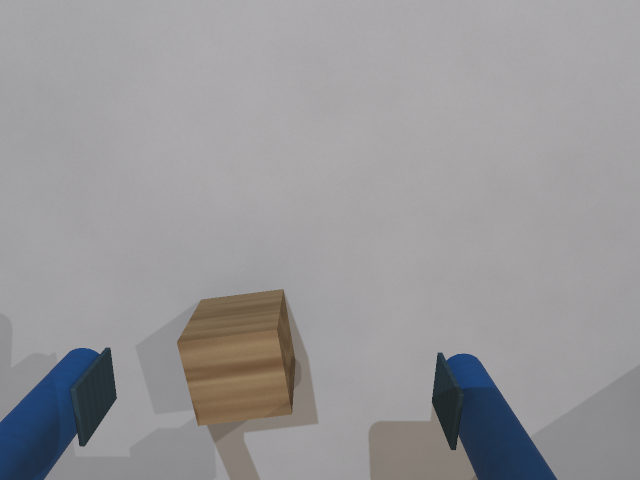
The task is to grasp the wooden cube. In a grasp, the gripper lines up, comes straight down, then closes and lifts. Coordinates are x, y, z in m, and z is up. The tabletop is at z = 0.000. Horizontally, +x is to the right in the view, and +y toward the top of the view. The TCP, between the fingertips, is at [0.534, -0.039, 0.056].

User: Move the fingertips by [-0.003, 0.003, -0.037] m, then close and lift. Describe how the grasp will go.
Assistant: A finger catches its edge, and pushes it aside.
